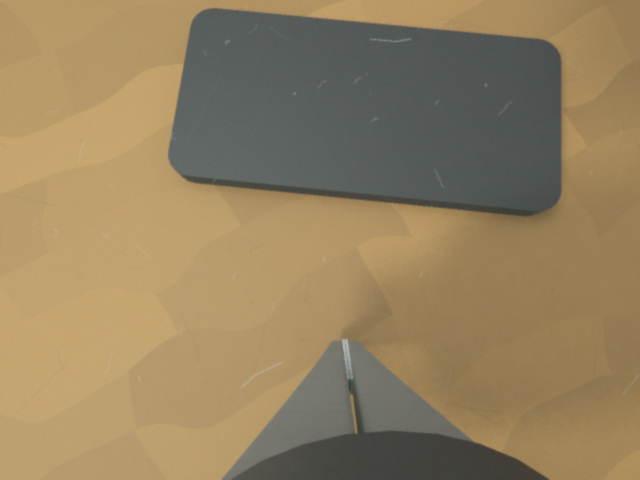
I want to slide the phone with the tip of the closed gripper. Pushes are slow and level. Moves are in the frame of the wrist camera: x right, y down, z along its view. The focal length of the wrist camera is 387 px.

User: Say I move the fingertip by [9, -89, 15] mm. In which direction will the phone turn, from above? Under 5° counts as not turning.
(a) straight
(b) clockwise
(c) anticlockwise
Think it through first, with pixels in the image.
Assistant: The push goes from [344, 346] to [365, 106].
In the image, it goes mostly up.
The center of mass is at [367, 110].
The push's line passes through the center of mass.
Pushing up, through the center of mass, slides it with almost no turn.
Answer: a

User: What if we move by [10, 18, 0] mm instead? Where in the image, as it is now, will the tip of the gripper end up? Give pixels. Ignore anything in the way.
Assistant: [373, 398]

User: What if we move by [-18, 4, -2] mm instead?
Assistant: [292, 358]
